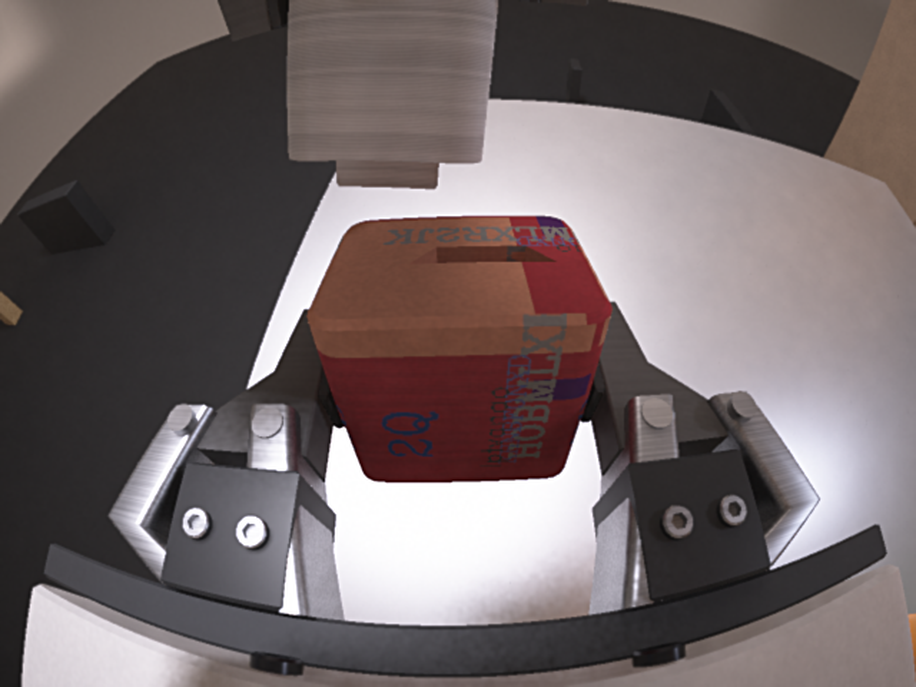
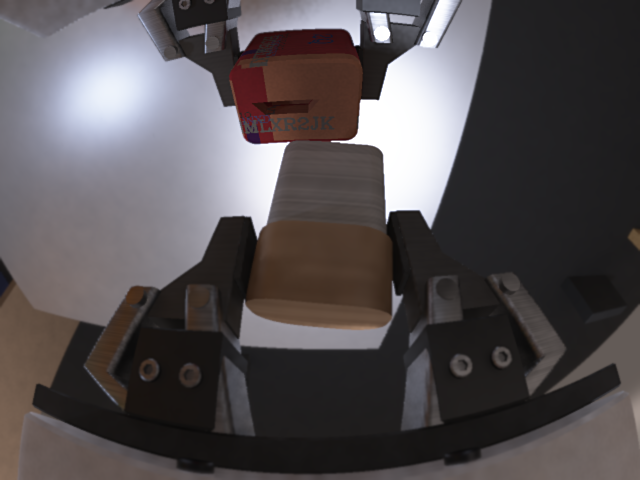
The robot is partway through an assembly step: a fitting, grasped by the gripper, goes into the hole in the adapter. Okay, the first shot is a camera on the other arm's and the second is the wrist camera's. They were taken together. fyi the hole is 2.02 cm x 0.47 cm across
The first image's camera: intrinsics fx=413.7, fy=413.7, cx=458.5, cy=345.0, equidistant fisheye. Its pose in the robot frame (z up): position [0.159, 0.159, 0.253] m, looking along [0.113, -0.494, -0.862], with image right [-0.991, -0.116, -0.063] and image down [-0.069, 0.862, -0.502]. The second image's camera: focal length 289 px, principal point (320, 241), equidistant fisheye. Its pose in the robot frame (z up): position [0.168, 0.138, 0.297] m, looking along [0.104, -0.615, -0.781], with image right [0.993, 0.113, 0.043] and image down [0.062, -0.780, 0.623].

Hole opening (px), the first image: (482, 253)
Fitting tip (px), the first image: (387, 185)
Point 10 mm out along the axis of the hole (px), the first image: (482, 186)
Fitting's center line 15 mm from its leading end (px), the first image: (390, 93)
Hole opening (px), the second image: (285, 107)
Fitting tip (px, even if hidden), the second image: (334, 151)
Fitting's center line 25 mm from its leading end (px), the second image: (328, 219)
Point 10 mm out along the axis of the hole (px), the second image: (282, 125)
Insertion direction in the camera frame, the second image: [0.00, -0.84, 0.55]
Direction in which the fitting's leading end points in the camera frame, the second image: [0.10, -0.88, 0.46]
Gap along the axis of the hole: 6.0 mm
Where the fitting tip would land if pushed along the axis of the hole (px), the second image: (334, 140)
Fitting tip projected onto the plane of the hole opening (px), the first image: (391, 219)

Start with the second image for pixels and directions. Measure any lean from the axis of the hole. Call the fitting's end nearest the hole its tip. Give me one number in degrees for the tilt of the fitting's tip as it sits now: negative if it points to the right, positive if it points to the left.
-5°

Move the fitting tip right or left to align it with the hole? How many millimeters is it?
15.4 mm left

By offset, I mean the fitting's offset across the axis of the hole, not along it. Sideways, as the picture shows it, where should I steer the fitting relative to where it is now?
Further left

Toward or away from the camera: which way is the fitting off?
Away from the camera

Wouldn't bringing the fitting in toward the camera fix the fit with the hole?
Yes

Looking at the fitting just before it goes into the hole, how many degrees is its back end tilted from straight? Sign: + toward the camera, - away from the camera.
-6°

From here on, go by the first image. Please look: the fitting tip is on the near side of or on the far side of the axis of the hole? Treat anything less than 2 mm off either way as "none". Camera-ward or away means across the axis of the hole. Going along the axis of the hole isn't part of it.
Far side

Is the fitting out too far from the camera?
Yes
